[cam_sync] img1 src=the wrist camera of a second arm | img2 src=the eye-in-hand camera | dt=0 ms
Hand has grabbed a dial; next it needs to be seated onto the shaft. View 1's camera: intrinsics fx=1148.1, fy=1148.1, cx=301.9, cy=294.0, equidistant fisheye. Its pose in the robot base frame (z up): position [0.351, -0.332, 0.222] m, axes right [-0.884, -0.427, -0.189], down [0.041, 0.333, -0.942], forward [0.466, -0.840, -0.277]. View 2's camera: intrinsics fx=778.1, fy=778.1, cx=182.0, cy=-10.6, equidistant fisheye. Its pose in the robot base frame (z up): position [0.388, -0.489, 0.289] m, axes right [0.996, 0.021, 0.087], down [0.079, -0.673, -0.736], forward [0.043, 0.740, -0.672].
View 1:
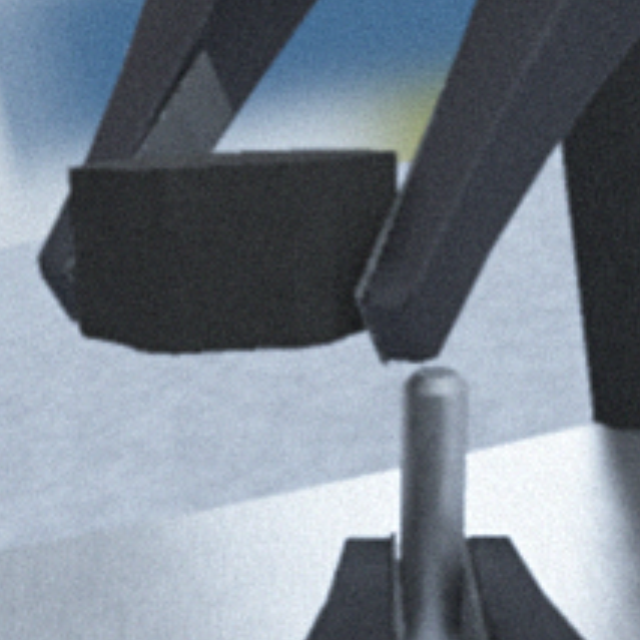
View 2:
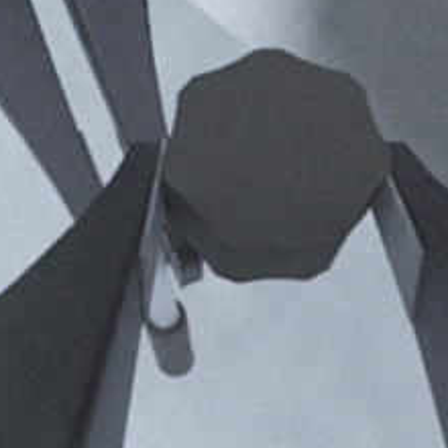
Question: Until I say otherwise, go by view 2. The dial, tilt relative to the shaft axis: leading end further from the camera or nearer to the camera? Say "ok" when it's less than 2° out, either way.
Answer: further
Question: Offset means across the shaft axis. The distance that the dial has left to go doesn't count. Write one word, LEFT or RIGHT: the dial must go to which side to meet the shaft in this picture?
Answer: LEFT
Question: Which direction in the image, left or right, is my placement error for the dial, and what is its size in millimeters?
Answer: Right, 20.1 mm
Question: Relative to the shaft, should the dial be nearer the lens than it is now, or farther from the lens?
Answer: Farther
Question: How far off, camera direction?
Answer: 1.0 mm too close to the camera.
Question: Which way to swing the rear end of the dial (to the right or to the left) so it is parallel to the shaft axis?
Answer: left
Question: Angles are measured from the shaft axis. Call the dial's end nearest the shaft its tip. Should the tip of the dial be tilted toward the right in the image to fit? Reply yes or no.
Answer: yes
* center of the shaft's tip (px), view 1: [435, 372]
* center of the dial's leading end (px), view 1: [240, 321]
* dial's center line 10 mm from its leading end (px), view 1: [235, 219]
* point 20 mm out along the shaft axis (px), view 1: [437, 154]
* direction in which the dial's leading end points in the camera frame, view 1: [0.04, 0.99, 0.16]
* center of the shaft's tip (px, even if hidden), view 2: [136, 201]
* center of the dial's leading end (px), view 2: [265, 190]
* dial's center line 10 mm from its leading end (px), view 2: [272, 163]
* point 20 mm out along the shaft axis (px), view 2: [122, 139]
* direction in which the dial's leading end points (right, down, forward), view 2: [0.00, 0.61, 0.79]
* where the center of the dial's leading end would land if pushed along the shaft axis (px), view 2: [264, 198]
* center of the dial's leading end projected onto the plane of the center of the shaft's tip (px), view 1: [241, 349]
